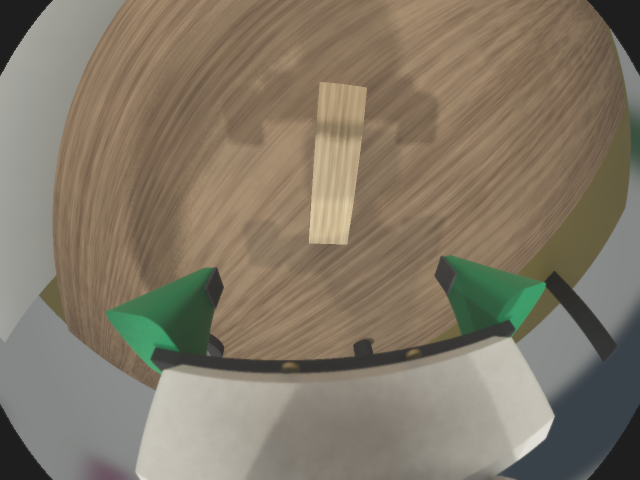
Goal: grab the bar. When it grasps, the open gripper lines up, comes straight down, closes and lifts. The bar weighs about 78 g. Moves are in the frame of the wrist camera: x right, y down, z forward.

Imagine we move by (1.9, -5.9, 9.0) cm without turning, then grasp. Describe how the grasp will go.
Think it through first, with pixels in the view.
Open fingertips: (286, 192) and (405, 190)
Their height above the table: 1.7 cm
Way in: clear.
The fingers overlap it by 0.9 cm from their tips.
Width at the pads: 3.5 cm
Once gripped, the pads press on it head-on.
Weight: about 78 g
Center of mass: (333, 166), 2.0 cm horizontally from the middle of where it's gripped
The pads can hold that.
Answer: It's held firmly, and lifts cleanly.
